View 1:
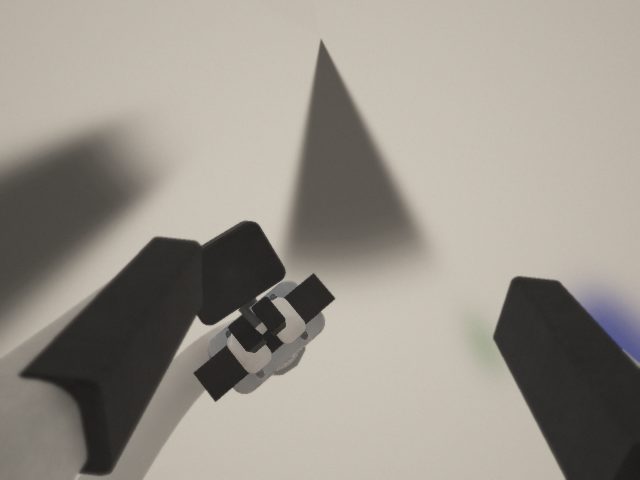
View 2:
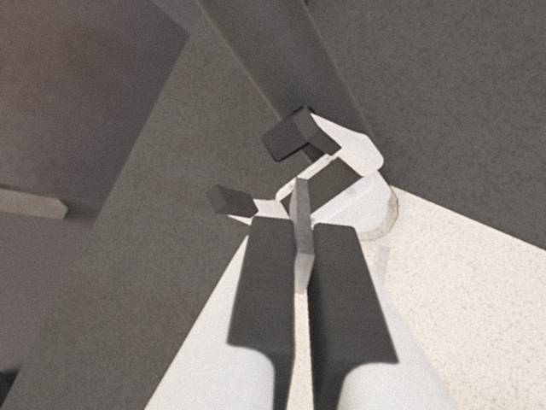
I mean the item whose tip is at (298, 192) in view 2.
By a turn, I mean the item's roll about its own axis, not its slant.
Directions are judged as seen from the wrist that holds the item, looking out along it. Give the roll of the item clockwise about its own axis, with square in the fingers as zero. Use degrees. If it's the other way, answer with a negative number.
+4
